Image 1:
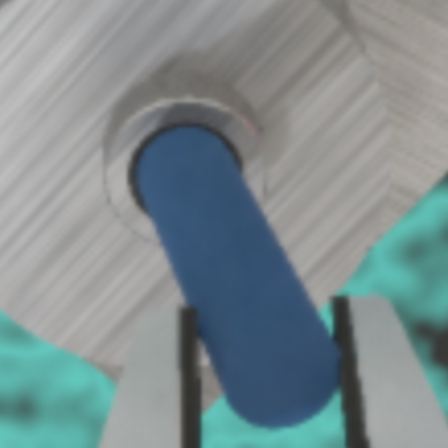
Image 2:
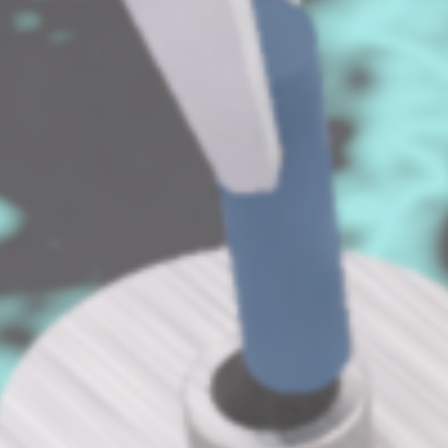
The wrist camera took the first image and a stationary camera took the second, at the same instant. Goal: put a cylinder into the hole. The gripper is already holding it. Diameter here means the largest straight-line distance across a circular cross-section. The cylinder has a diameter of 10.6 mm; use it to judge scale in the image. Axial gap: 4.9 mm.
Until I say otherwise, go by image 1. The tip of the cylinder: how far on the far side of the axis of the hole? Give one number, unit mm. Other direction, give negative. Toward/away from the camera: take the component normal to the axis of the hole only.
-3
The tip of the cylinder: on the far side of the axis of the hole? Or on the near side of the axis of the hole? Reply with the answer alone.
Near side
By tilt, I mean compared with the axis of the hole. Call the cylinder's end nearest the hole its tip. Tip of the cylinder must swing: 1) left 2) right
2
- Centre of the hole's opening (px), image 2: (275, 385)
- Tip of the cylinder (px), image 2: (298, 349)
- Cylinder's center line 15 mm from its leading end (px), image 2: (285, 253)
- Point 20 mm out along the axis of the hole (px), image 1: (193, 255)
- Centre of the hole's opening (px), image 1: (186, 176)
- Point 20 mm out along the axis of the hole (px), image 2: (260, 235)
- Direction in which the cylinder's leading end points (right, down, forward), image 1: [-0.18, -0.41, 0.89]
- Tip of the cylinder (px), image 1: (185, 173)
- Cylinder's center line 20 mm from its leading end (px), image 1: (222, 250)
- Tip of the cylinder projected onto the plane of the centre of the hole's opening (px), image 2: (301, 385)
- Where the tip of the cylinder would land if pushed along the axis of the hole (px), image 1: (183, 155)
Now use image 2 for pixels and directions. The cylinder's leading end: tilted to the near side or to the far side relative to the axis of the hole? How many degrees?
8° to the far side
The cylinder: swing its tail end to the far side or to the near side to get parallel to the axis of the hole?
Far side
